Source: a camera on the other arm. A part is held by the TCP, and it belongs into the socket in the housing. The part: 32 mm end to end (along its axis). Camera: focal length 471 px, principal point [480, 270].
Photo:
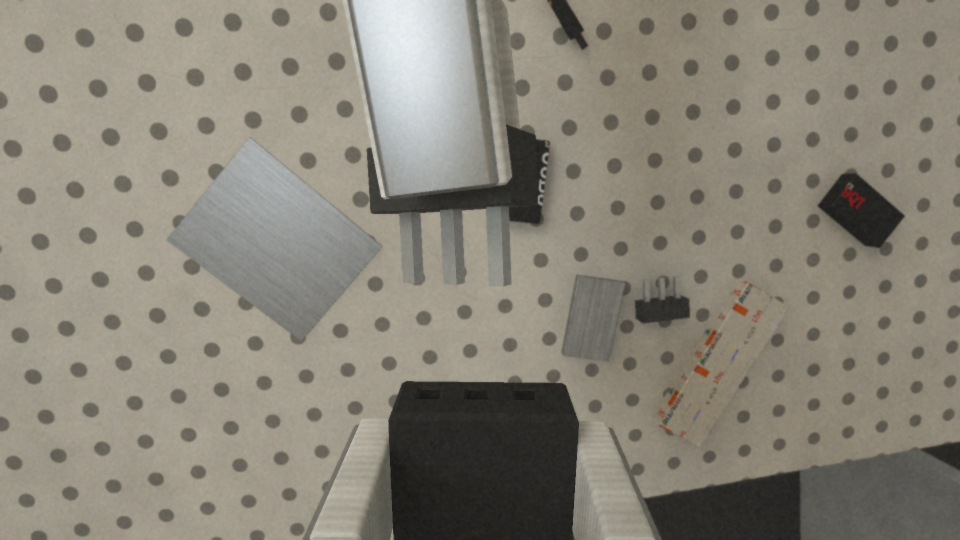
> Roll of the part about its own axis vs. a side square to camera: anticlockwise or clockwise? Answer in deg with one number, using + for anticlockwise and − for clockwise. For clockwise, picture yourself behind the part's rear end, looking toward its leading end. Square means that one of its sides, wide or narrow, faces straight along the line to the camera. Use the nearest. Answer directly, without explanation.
-35

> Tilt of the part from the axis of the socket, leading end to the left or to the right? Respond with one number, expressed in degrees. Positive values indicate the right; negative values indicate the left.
2

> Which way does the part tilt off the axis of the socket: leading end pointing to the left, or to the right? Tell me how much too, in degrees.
2° right

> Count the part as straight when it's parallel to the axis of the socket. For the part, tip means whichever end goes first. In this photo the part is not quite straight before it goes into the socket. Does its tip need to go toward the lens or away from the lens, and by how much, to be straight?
Away from the lens, 8°

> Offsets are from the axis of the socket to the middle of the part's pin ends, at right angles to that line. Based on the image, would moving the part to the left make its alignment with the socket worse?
Yes

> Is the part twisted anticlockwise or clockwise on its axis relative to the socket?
Clockwise

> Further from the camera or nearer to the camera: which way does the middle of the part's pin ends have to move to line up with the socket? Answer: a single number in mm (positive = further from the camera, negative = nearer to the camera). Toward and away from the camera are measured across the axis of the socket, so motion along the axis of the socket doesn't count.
2.9

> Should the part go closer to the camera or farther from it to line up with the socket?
Farther

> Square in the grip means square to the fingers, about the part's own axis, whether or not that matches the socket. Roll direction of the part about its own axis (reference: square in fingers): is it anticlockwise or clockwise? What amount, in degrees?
21° clockwise

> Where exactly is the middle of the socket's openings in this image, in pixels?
[477, 392]

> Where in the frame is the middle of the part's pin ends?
[454, 283]

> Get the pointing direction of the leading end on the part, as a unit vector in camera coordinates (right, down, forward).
[0.04, 1.00, 0.09]

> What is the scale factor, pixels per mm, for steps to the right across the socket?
4.0

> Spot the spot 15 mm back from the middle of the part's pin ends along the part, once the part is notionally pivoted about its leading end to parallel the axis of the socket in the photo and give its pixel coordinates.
[453, 218]

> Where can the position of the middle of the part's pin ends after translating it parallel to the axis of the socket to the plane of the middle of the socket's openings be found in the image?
[455, 398]

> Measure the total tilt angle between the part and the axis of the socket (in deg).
9
